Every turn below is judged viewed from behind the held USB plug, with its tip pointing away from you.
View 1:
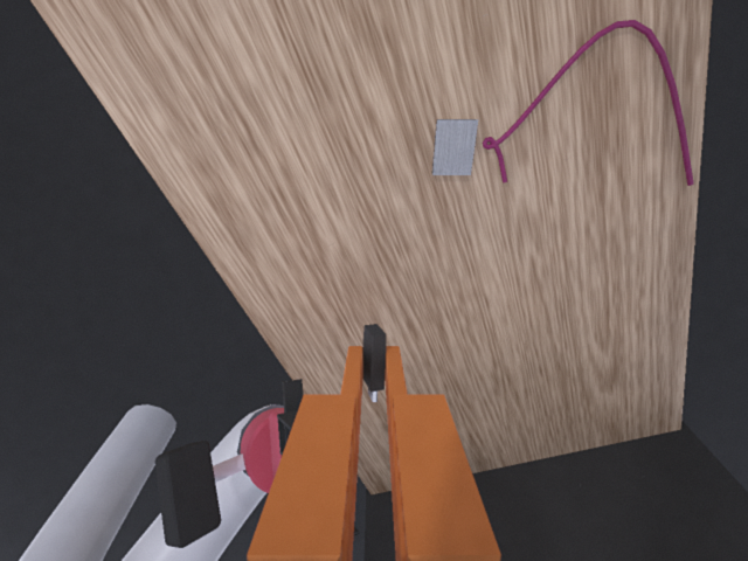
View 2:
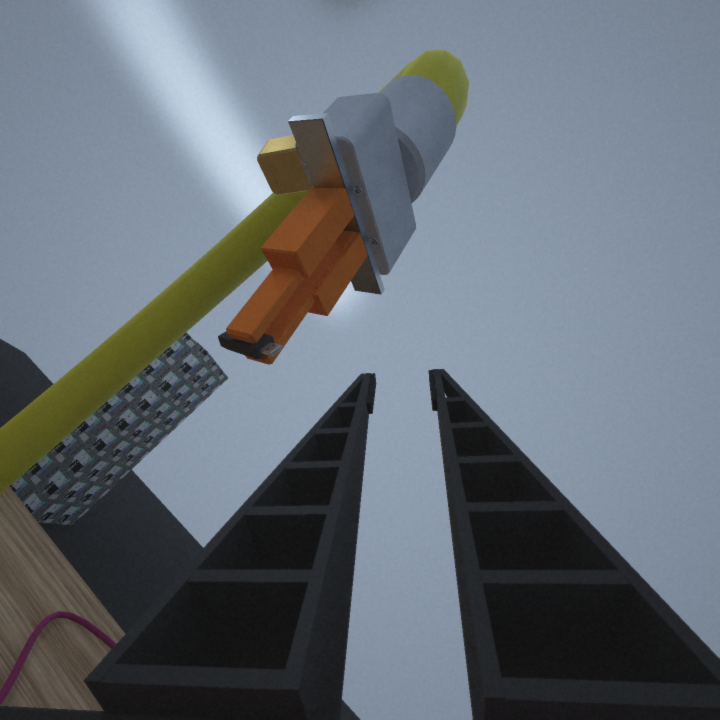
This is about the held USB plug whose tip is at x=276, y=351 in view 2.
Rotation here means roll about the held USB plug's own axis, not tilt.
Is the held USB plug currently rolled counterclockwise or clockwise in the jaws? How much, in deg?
Counterclockwise, 20°
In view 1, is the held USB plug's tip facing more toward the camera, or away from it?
Away
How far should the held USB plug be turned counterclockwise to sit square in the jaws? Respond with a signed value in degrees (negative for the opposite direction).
-20
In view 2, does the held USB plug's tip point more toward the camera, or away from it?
Toward
